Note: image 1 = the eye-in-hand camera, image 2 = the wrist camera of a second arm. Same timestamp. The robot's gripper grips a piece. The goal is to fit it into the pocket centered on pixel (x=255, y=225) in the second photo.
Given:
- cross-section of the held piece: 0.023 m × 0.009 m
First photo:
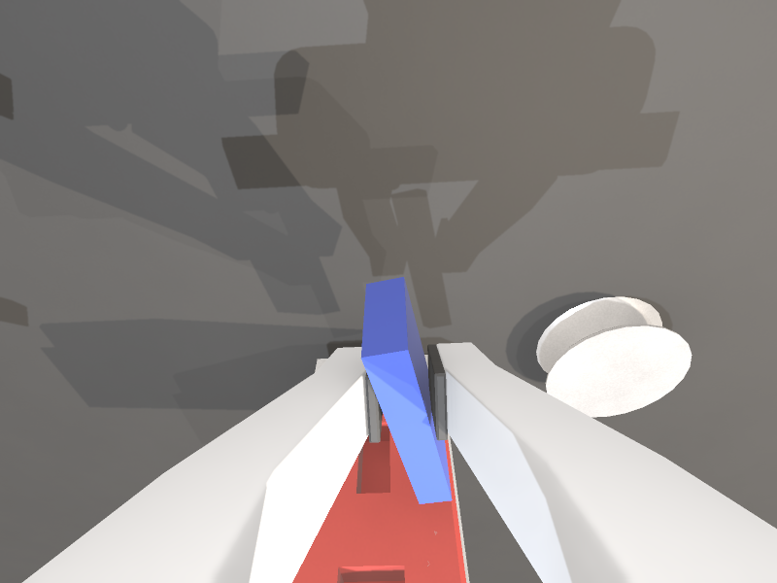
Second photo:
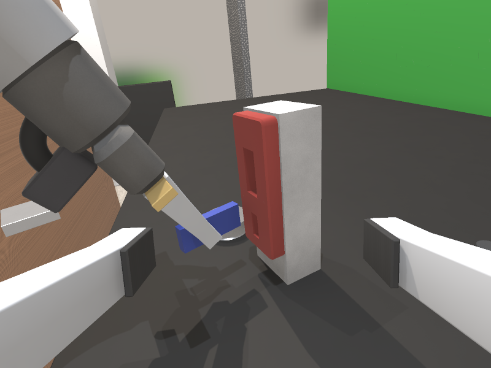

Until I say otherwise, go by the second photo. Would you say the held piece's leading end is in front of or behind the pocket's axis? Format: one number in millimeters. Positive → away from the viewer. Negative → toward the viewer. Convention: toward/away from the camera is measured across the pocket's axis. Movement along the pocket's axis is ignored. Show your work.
The second photo: tip at (236, 213), pocket at (255, 225)
The first photo: tip at (432, 462), pocket at (374, 455)
Let g be the gap along the axis, d the offset away from the second photo's camera, and s the offset downward in the second photo
s ≈ -16.4 mm
In the second photo it looks 12.3 mm out along the axis: 0.92 g + 0.39 d + 0.01 s = 12.3
In the first photo it looks 16.5 mm across the axis (right is positive): 0.92 d - 0.4 s = 16.5
Solving: g = 9.0 mm, d = 10.8 mm
=> 10.8
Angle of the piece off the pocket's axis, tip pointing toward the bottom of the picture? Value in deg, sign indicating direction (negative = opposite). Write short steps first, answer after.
Tip at (236, 213)
50 mm back along its center line: (190, 235)
If it were straight, that would be at (185, 230)
The difference has a component of 5.7 px toward the bottom of the picture
At about 1.17 px/mm, that's 5.7 / 1.17 = 4.9 mm
Its back end leans asin(4.9 / 50) = 6° that way, so its tip points toward the top of the picture
=> -6
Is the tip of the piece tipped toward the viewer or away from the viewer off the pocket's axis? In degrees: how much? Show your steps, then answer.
If it were straight, the piece would be seen about 69° from end-on
It's seen about 61° from end-on
Its back end leans 69 - 61 = 8° toward the viewer, so its tip points away from the viewer
=> Away, 8 deg
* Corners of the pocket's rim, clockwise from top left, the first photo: (360, 423), (389, 422), (390, 492), (356, 493)
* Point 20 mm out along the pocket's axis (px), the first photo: (369, 418)
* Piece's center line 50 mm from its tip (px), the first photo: (394, 345)
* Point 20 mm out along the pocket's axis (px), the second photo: (235, 232)
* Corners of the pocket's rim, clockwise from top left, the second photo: (251, 211), (256, 216), (259, 239), (253, 234)
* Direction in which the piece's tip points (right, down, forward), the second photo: [0.78, -0.32, 0.54]
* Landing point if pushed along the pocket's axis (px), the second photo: (245, 210)
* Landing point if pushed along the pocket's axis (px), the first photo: (431, 477)
